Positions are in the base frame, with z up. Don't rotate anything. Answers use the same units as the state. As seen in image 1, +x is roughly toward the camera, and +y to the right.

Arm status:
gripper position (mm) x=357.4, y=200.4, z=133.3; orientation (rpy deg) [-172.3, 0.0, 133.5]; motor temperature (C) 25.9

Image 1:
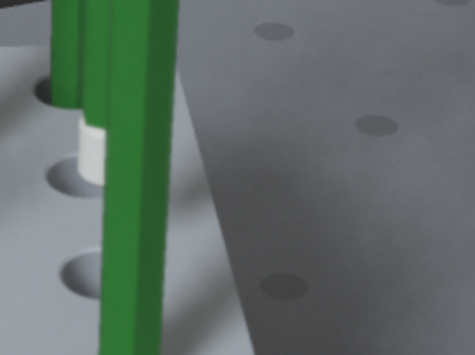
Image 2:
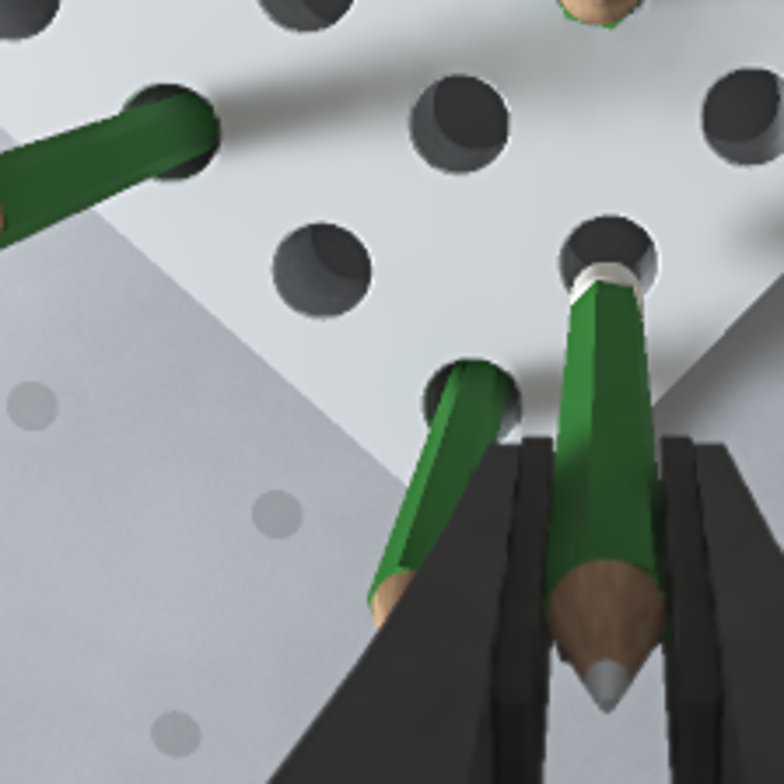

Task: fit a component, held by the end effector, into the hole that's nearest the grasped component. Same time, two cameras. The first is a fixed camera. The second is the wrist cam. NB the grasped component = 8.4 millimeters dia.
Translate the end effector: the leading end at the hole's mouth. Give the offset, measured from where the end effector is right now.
x=-0.4, y=0.2, z=-15.8

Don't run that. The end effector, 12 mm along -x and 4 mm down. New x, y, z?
x=345.4, y=200.4, z=129.3
